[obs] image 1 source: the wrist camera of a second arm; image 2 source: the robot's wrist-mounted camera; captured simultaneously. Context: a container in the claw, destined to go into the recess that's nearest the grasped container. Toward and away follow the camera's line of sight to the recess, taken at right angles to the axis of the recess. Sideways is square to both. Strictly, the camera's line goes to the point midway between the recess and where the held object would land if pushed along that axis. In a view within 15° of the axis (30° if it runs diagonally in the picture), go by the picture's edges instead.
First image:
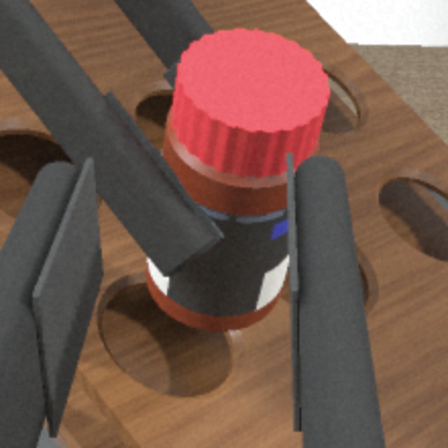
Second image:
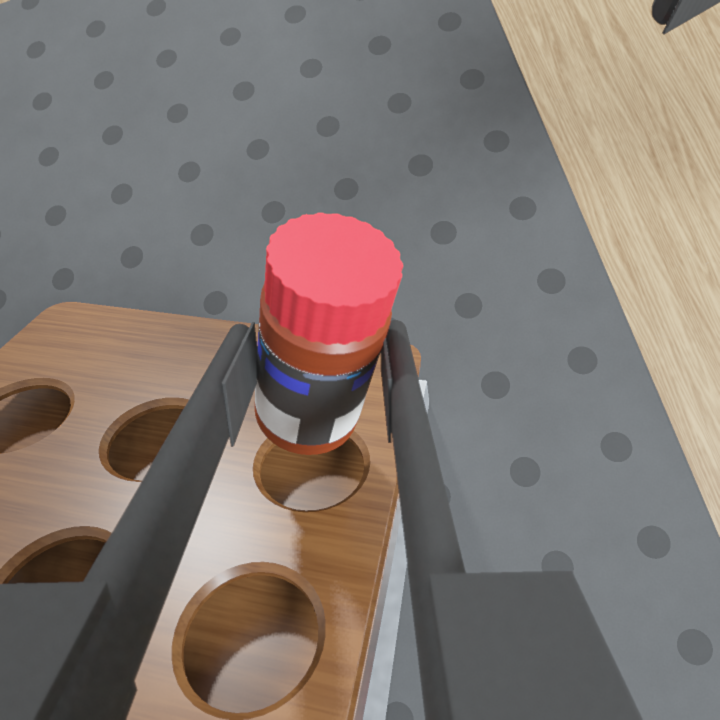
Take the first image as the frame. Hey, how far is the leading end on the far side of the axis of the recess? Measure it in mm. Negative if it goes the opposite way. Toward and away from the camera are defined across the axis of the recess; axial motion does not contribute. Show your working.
The first image: leading end at (212, 282), recess at (172, 333)
The second image: leading end at (306, 412), recess at (311, 461)
Let g be the gap along the axis, d the offset away from the first image's camera, and s the offset to the right in the first image
s ≈ 1.7 mm
In the first image it looks 14.5 mm out along the axis: 0.69 g + 0.72 d = 14.5
In the second image it looks 0.2 mm across the axis (right is positive): -1.0 d - 0.06 s = 0.2
Solving: g = 21.3 mm, d = -0.3 mm
So: -0.3

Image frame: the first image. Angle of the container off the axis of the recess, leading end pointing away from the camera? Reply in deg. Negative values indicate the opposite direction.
9
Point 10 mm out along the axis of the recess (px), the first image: (188, 307)
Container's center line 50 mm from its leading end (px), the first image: (245, 123)
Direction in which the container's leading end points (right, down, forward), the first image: [-0.17, 0.65, 0.74]
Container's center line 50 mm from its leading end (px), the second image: (328, 295)
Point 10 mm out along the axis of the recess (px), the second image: (309, 441)
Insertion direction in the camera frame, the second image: [0.02, 0.76, 0.65]
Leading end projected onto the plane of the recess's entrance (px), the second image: (311, 457)
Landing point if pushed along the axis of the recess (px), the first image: (178, 337)
